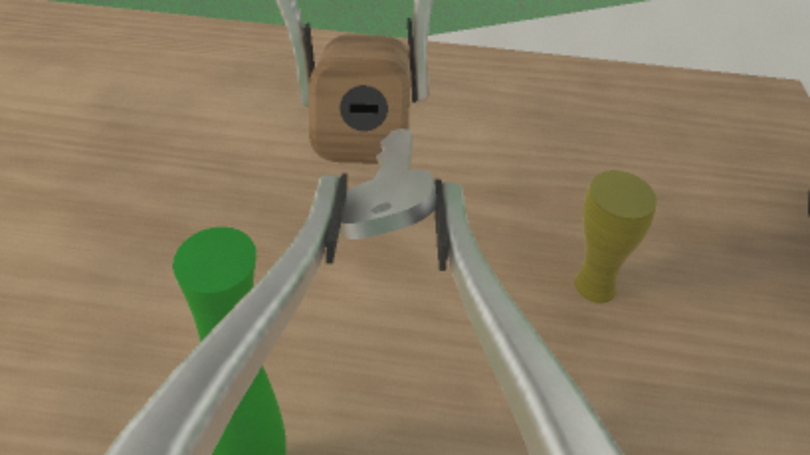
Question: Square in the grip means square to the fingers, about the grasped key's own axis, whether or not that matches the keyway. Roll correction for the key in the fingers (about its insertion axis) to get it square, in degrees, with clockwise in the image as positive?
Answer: 20.0°
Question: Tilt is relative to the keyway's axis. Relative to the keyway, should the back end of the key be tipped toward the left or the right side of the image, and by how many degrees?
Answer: Toward the right side, 1.7 degrees
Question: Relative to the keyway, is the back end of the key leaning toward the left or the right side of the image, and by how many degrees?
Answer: Toward the left side, 1.7 degrees
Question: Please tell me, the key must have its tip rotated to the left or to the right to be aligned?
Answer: To the left.
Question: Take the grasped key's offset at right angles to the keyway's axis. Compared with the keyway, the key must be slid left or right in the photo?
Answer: Left
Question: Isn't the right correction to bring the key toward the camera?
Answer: No
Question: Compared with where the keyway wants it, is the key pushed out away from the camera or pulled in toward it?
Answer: Pulled in
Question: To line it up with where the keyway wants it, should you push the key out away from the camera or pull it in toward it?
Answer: Push out
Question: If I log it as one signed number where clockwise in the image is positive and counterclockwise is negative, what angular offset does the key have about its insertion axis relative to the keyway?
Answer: -18.7°
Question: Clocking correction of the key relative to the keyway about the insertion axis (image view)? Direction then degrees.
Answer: CW 18.7 deg
